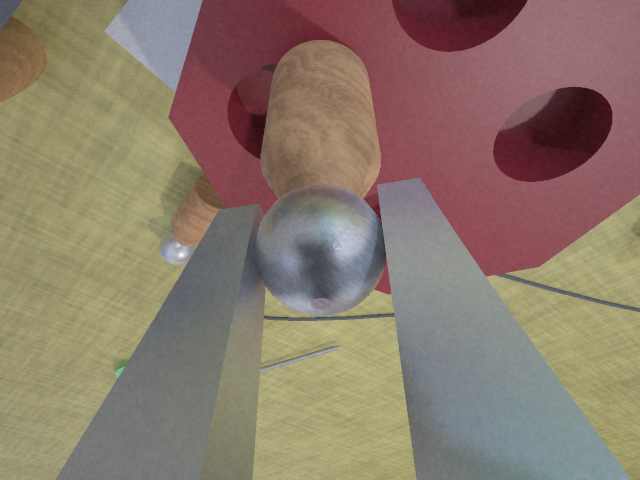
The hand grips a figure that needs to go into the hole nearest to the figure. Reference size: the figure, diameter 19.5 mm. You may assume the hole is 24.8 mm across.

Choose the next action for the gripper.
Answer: Shift the figure 6.9 mm left and 8.0 mm to the far side. Then slide it straight in.
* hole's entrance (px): (285, 119)
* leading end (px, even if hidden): (320, 87)
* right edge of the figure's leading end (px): (366, 91)
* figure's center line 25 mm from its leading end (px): (320, 164)
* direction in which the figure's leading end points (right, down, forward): [0.00, -0.73, 0.68]
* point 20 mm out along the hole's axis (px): (279, 179)

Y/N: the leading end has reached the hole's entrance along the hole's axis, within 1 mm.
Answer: yes
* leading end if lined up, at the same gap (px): (285, 120)
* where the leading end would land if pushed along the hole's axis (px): (320, 86)
